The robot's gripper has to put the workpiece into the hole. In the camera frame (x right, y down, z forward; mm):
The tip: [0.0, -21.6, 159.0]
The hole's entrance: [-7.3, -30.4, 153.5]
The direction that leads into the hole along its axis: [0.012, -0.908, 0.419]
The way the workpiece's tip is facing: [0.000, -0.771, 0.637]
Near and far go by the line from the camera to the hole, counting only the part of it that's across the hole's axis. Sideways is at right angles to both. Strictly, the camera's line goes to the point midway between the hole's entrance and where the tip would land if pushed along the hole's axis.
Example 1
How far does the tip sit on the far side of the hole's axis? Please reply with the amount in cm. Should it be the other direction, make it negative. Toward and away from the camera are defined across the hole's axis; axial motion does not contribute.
0.8

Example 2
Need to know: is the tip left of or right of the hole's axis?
Right

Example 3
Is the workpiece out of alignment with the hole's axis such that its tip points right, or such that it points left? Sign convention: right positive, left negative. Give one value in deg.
0

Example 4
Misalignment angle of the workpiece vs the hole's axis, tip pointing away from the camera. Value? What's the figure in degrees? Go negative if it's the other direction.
15
